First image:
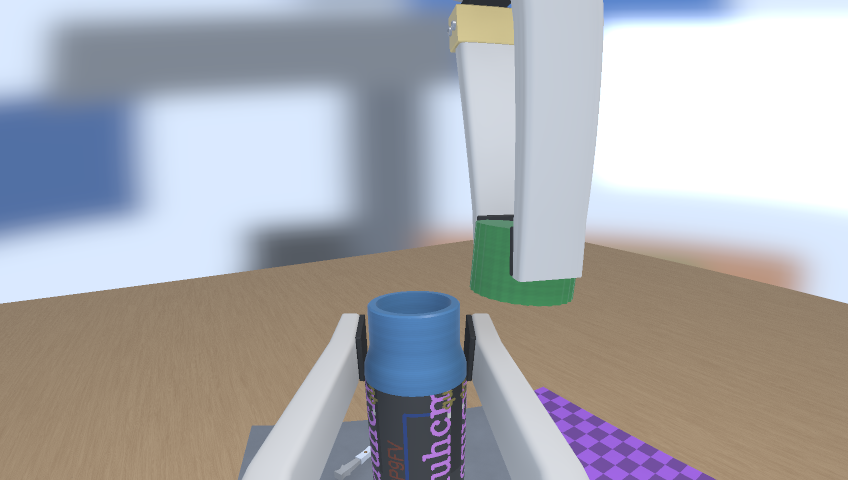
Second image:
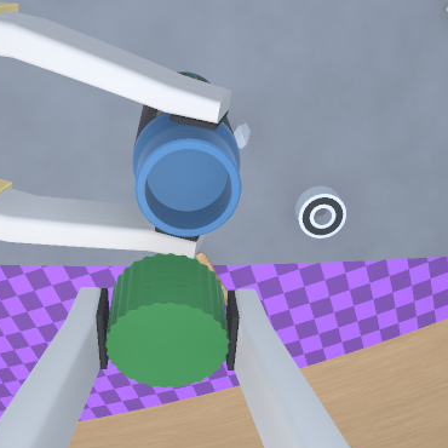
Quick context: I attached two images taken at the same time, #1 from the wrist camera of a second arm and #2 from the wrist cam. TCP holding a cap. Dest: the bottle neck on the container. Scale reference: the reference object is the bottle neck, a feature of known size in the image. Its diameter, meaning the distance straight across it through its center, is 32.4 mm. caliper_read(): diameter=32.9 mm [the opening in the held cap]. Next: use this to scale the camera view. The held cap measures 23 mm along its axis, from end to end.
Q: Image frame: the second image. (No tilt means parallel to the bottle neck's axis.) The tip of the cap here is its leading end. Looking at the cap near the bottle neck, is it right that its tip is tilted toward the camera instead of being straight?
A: Yes
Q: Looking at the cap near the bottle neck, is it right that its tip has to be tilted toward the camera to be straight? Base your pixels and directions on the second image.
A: No
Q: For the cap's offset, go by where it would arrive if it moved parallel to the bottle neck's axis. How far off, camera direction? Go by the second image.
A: 37.2 mm too far from the camera.
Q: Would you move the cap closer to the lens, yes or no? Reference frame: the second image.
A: Yes
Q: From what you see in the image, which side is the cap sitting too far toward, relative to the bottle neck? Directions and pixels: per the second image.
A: The left
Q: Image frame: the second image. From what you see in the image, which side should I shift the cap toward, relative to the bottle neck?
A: The right
